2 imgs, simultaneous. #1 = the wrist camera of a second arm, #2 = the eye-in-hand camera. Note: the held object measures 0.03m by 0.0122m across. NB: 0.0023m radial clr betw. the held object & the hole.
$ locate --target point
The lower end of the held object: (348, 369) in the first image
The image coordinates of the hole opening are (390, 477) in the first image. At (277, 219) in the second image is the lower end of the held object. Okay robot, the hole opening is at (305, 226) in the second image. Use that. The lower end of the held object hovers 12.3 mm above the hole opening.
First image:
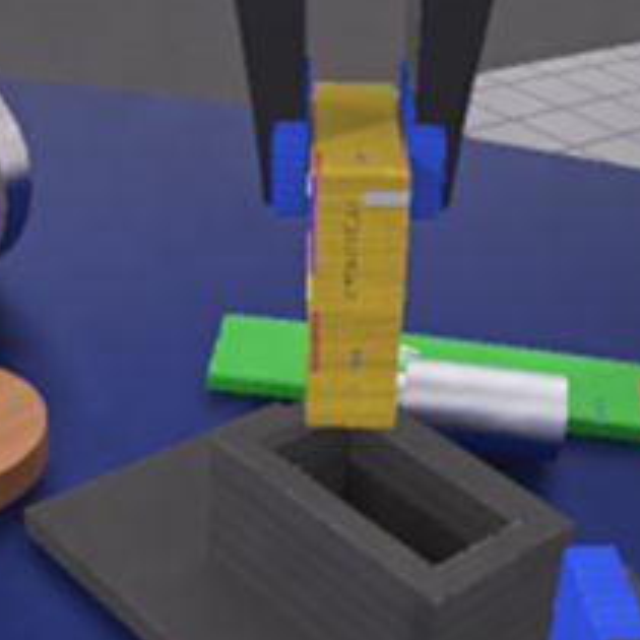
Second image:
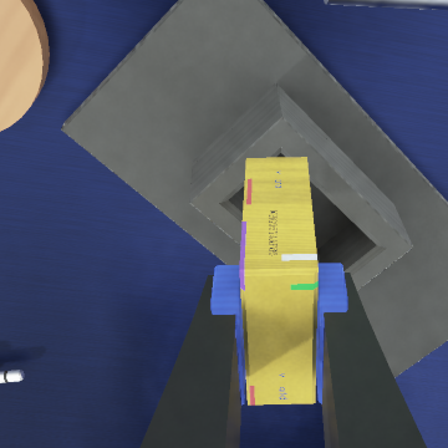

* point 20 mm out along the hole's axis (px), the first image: (406, 360)
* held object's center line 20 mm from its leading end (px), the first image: (352, 250)
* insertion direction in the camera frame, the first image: [-0.05, 0.78, 0.63]
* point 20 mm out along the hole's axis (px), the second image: (315, 273)
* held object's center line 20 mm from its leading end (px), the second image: (278, 275)
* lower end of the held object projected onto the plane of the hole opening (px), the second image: (274, 193)
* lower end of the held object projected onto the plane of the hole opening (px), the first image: (340, 439)
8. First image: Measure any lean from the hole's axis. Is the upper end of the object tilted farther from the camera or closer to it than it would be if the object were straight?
closer
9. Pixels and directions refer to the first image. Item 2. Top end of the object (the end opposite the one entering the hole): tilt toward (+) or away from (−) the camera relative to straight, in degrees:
3°
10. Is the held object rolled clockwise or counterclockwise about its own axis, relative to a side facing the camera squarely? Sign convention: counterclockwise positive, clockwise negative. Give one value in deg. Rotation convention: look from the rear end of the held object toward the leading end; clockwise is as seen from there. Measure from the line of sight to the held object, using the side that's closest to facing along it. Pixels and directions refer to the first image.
2
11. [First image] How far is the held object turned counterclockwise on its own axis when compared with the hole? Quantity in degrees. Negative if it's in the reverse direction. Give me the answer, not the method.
-42
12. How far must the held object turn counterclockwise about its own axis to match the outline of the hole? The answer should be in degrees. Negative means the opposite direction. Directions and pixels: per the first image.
42
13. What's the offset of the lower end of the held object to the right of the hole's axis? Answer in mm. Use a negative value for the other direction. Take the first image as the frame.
-8.1
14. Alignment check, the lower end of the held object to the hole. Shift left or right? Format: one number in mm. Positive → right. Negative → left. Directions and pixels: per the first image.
8.1
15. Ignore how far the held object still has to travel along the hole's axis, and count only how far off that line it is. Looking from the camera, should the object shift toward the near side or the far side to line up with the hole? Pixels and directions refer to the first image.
Near side
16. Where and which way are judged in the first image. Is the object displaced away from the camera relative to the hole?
Yes
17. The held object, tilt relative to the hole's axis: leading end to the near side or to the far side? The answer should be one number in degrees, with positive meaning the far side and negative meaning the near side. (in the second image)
-2
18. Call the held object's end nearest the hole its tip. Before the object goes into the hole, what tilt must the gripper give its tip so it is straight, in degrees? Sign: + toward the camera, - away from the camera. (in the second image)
-2°
